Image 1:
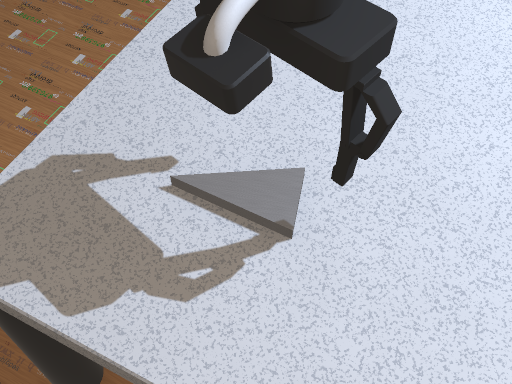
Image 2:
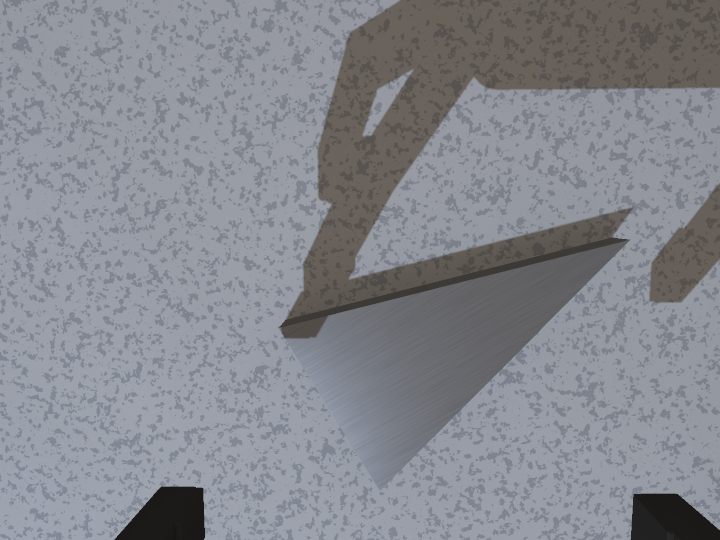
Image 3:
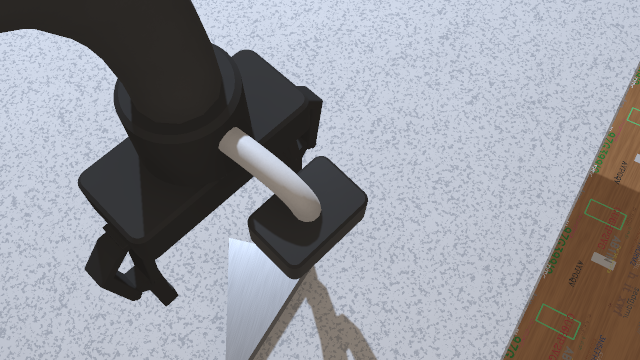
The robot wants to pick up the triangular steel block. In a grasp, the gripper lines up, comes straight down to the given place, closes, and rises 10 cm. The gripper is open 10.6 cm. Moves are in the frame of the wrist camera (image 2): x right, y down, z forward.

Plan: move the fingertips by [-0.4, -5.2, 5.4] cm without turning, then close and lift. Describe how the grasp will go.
A finger hits the triangular steel block on the way in.

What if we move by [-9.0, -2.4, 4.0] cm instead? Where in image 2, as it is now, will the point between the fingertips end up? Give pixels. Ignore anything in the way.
[126, 382]

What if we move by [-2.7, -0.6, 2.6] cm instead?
[314, 456]
